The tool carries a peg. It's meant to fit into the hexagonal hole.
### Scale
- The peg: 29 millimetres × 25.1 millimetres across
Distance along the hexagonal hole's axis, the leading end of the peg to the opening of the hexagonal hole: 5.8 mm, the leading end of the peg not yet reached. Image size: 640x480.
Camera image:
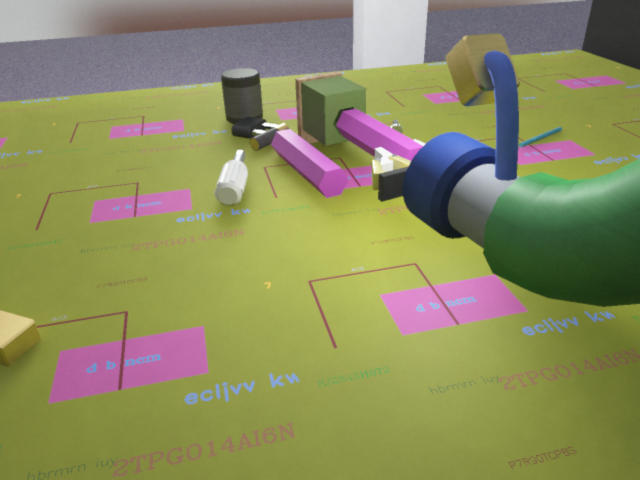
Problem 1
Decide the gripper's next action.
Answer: It's lined up and straight, so guide it straight in.
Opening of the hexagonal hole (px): (346, 121)
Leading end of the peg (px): (349, 122)
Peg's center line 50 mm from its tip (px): (377, 139)
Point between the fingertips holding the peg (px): (395, 149)
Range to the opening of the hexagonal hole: 53.9 cm
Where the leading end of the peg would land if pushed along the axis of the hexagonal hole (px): (346, 121)
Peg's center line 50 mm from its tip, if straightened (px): (377, 139)
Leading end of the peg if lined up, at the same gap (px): (349, 122)
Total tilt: 0°
